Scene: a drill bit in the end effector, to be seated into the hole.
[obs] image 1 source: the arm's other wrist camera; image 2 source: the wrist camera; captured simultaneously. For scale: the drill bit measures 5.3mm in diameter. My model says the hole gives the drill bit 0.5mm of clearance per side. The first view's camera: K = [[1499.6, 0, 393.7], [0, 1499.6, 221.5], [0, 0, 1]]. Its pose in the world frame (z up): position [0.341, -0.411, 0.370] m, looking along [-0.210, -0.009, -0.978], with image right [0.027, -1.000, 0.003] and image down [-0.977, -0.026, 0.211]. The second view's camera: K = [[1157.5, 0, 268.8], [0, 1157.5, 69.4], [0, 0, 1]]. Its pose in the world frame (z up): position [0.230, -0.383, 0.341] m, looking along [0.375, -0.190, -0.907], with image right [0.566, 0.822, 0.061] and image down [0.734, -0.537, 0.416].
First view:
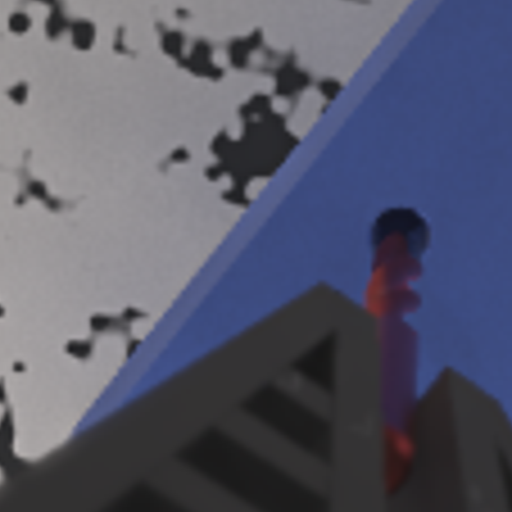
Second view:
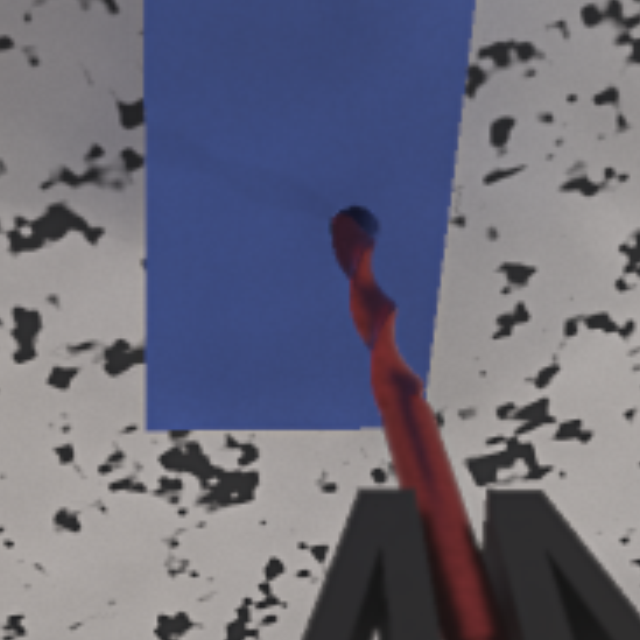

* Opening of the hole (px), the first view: (400, 237)
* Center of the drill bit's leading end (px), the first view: (398, 256)
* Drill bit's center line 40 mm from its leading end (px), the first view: (384, 364)
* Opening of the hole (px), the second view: (353, 228)
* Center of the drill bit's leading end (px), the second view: (348, 227)
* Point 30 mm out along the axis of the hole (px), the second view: (390, 385)
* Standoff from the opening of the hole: 1.8 mm
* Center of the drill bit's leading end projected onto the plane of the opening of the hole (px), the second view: (347, 219)
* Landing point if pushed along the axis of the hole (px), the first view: (398, 252)
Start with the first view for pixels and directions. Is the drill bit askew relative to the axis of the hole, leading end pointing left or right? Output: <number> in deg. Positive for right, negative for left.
2
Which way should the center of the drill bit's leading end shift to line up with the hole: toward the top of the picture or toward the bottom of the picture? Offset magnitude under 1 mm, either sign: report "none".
Up
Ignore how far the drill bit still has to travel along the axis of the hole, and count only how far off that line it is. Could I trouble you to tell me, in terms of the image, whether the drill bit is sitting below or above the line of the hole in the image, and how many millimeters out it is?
Below, 1.7 mm
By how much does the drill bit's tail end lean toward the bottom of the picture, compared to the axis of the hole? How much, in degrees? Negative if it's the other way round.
-1
